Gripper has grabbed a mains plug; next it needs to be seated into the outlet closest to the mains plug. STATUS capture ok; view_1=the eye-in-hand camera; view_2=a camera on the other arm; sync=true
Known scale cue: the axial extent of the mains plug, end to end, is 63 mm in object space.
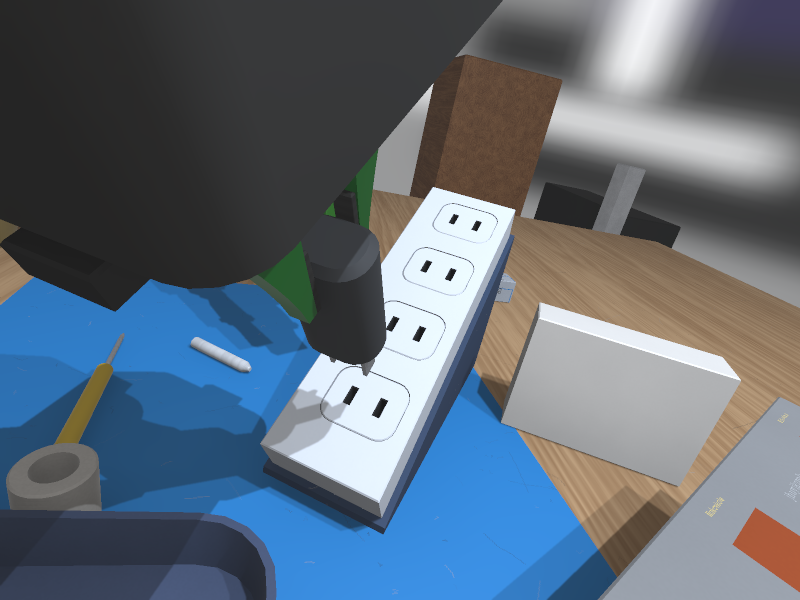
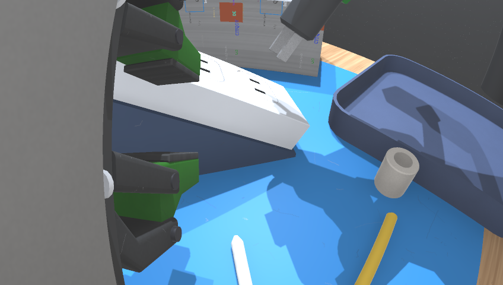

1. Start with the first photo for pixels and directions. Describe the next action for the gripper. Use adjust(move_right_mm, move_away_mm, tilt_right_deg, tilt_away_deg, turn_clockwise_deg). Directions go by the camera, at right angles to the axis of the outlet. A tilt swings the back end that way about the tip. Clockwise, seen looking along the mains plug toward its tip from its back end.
adjust(1.9, -4.0, 1, 4, 1)
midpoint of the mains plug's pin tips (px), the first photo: (352, 361)
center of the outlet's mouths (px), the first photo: (365, 401)
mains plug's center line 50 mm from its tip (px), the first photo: (332, 273)
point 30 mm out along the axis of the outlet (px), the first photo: (358, 361)
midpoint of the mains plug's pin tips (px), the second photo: (276, 55)
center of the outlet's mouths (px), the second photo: (257, 86)
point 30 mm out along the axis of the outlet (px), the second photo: (282, 45)
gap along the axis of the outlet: 23.7 mm
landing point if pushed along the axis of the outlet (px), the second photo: (256, 88)
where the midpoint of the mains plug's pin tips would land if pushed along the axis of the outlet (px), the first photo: (358, 393)

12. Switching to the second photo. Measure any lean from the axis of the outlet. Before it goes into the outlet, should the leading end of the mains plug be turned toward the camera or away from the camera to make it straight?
away

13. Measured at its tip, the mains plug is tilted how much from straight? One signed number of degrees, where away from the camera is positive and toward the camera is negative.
-3°
